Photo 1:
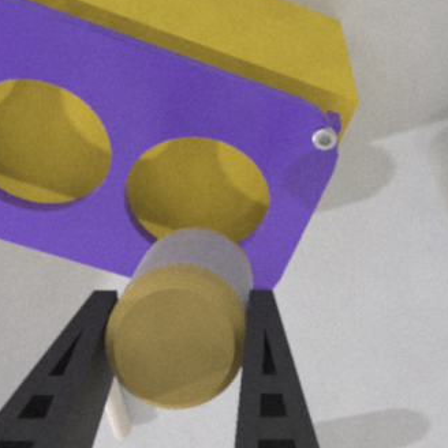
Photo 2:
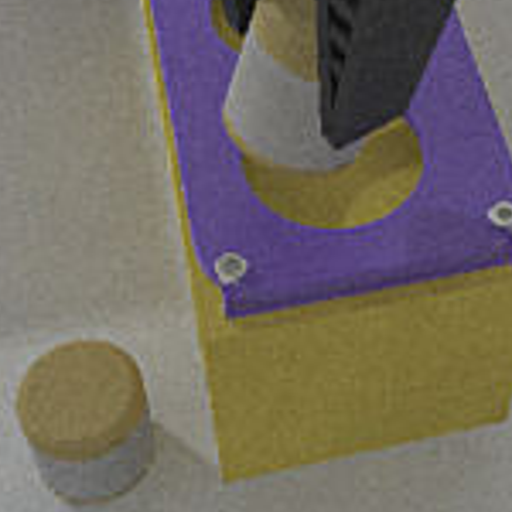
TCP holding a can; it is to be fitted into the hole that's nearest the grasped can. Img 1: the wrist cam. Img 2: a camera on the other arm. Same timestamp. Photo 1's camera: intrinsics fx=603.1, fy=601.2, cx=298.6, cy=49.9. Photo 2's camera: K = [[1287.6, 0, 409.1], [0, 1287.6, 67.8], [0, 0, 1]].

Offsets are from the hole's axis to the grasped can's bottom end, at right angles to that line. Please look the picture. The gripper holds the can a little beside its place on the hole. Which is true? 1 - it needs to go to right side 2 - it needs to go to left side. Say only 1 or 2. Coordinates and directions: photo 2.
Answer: 1
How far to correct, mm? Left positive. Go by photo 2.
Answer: -8 mm
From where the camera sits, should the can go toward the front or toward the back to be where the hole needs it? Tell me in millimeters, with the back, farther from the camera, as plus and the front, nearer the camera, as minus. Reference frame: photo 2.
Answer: +7 mm
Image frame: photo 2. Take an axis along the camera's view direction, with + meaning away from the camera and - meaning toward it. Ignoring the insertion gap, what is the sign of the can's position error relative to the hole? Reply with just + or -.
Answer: -
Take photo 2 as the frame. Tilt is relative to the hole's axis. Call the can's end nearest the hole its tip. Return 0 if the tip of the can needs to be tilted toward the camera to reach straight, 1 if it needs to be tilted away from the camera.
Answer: 1
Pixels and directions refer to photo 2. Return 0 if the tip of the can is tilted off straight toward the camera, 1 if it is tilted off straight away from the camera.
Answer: 0
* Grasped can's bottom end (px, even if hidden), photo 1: (196, 278)
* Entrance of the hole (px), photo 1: (196, 200)
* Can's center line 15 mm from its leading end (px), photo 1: (185, 312)
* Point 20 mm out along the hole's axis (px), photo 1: (181, 260)
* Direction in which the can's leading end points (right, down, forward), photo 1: [-0.03, -0.04, 1.00]
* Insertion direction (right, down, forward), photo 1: [-0.01, -0.36, 0.93]
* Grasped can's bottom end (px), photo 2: (289, 134)
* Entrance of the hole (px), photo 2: (333, 151)
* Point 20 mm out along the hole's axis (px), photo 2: (334, 80)
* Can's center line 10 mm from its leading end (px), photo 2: (305, 91)
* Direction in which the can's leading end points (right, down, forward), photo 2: [-0.32, 0.74, 0.59]
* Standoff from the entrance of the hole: 0.014 m
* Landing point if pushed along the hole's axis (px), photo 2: (291, 182)
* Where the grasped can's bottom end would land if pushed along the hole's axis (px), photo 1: (205, 236)
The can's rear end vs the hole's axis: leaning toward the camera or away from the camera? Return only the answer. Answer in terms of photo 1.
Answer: Toward
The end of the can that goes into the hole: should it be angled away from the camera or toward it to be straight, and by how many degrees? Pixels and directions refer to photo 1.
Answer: Toward the camera, 18.6°
